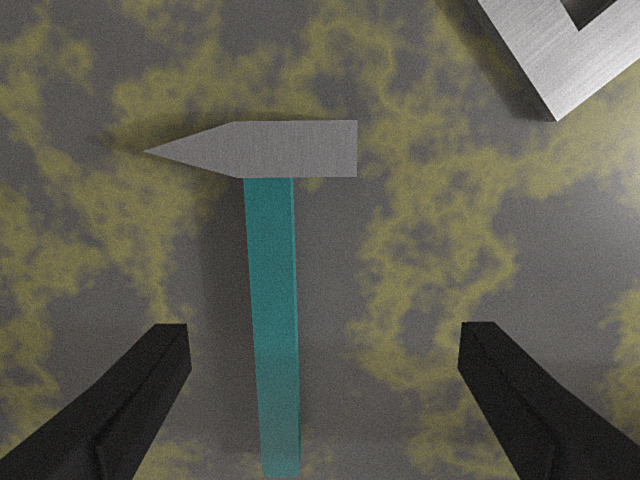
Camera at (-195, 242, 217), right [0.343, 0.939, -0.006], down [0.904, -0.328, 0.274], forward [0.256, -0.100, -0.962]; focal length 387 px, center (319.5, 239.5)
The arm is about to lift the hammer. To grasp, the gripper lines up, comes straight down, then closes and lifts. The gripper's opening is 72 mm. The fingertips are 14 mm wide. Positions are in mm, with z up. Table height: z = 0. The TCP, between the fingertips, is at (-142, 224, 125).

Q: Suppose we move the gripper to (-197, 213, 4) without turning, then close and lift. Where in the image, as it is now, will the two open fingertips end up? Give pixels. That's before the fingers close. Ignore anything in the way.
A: (201, 144) and (335, 143)

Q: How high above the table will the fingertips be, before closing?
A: 4 mm

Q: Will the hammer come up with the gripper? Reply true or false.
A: false

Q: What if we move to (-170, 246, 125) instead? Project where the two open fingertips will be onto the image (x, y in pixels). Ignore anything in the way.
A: (220, 223) and (516, 221)

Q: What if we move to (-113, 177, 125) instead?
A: (90, 474) and (331, 474)

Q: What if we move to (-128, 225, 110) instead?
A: (227, 355) and (457, 354)

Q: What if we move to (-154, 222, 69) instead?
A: (218, 246) and (398, 245)
